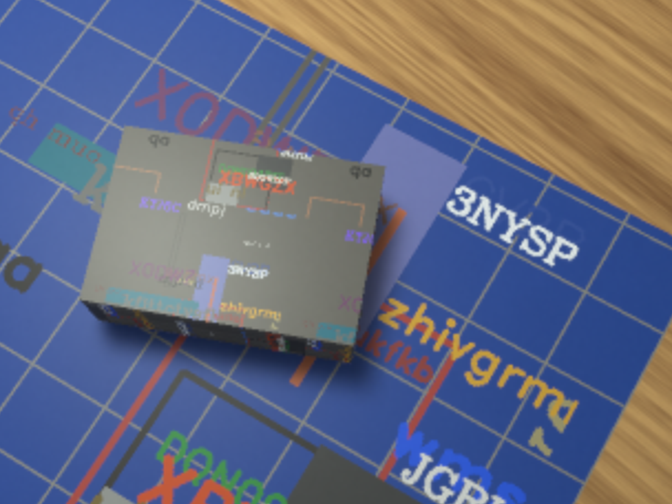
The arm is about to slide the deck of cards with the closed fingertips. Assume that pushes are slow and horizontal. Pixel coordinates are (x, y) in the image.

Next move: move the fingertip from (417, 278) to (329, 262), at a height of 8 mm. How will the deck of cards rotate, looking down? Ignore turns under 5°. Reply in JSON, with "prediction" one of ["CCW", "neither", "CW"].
{"prediction": "neither"}
